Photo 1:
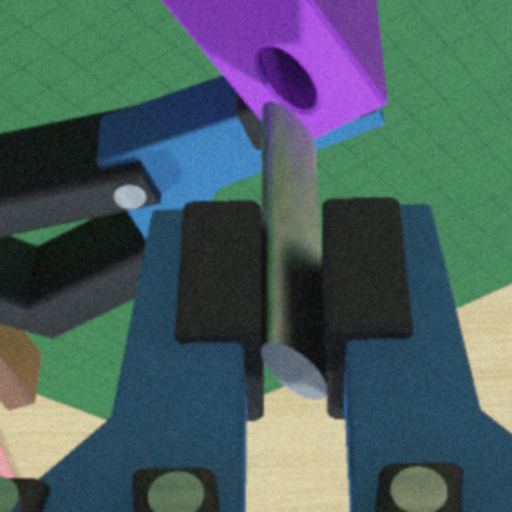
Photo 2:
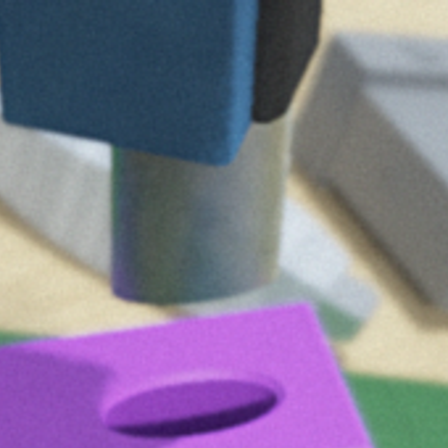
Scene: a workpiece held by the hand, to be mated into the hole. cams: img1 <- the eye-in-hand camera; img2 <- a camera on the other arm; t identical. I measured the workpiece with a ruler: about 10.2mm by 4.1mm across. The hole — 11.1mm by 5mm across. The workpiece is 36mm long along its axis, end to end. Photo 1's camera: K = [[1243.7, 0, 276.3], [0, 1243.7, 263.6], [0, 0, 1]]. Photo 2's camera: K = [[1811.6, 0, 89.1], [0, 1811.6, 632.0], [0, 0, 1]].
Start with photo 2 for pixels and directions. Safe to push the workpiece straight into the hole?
Yes. It's lined up and straight, so push it straight in.

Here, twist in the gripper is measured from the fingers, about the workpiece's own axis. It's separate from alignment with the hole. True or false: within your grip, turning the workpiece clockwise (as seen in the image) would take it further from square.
False

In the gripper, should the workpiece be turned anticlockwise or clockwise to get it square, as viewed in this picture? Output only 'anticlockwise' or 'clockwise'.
clockwise
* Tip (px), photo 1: (289, 131)
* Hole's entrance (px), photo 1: (288, 80)
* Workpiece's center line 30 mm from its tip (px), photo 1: (293, 324)
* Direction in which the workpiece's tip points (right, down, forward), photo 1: [-0.01, -0.72, 0.69]
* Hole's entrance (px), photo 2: (191, 403)
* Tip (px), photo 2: (195, 281)
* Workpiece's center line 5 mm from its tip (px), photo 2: (198, 211)
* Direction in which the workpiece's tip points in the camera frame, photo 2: [0.01, 0.64, 0.77]
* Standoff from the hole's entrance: 9.7 mm
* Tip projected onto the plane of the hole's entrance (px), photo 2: (190, 403)
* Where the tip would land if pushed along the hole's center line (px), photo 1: (288, 80)
